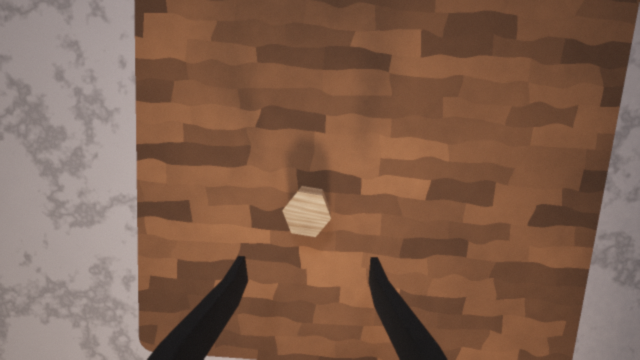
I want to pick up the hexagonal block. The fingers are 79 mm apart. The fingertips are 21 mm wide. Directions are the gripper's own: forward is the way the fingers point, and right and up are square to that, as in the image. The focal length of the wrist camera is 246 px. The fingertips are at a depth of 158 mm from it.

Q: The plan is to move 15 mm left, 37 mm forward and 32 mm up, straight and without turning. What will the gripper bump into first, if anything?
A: Nothing

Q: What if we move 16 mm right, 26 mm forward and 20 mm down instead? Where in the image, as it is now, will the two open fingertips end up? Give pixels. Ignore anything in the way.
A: (279, 266) and (381, 267)

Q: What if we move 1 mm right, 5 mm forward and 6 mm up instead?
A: (249, 256) and (369, 257)

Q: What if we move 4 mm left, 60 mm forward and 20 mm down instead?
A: (264, 240) and (351, 241)
